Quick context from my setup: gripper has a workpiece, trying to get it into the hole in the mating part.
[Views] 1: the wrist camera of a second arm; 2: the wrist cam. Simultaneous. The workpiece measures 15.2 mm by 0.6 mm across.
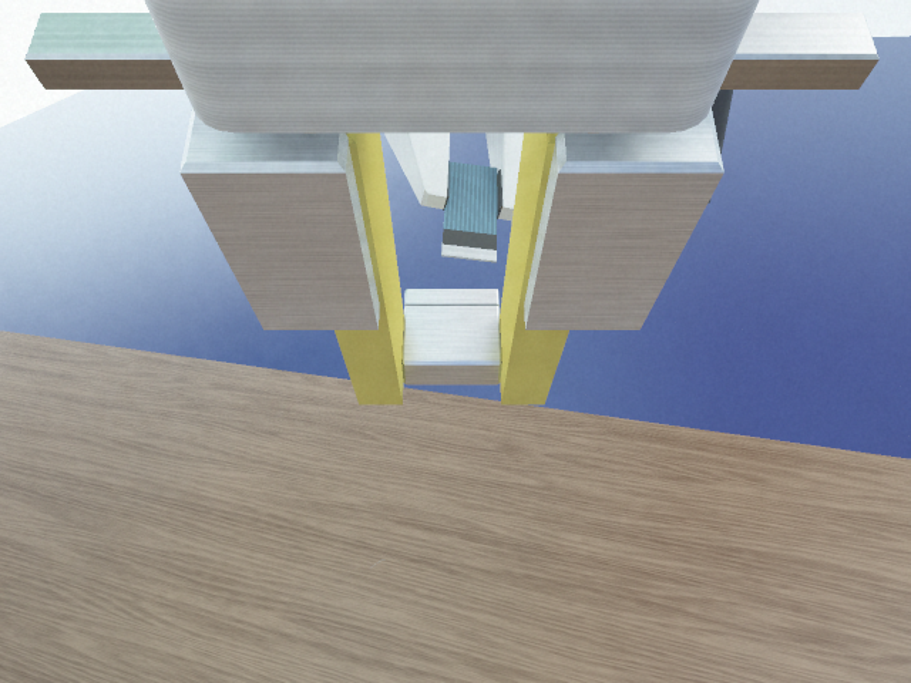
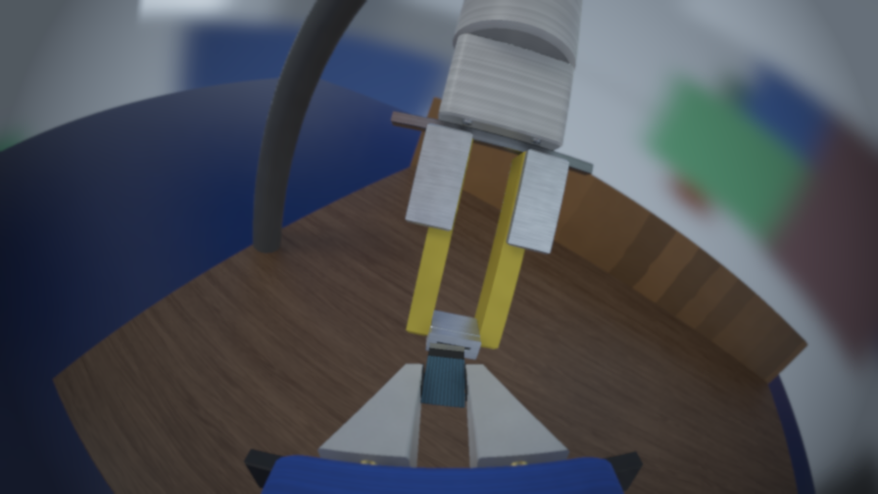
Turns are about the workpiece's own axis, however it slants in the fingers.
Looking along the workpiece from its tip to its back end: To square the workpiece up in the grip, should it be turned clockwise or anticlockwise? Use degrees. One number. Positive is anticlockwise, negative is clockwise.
-6

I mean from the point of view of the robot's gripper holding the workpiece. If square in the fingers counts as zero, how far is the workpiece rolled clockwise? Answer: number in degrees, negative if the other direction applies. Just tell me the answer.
6

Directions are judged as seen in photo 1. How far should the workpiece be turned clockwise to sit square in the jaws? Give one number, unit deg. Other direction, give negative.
6
